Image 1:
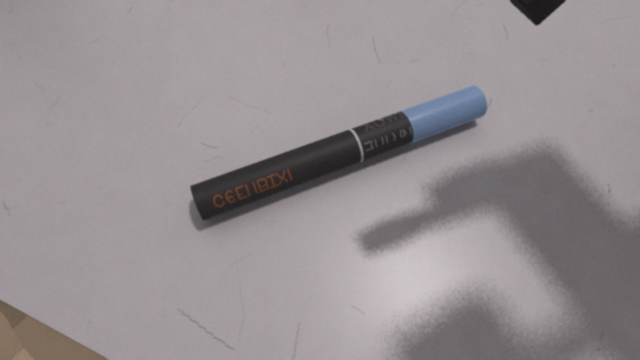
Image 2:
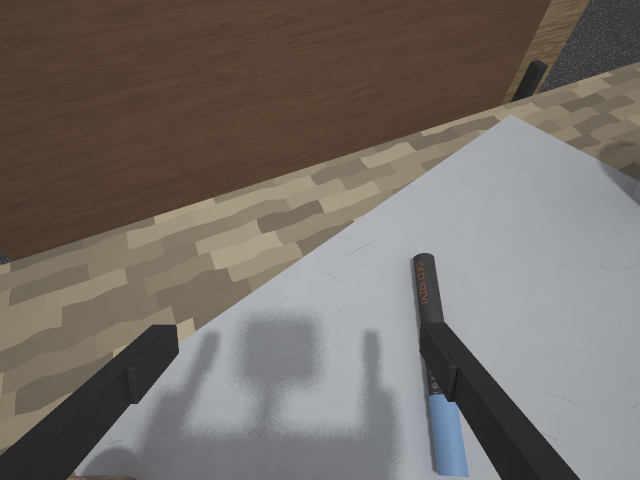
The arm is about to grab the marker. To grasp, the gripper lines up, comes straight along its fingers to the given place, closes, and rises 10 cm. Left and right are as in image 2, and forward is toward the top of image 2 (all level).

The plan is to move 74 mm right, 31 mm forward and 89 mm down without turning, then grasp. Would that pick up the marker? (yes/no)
yes

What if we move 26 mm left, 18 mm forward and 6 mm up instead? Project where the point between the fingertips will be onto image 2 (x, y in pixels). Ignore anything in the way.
(236, 292)

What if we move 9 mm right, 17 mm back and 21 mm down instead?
(321, 392)
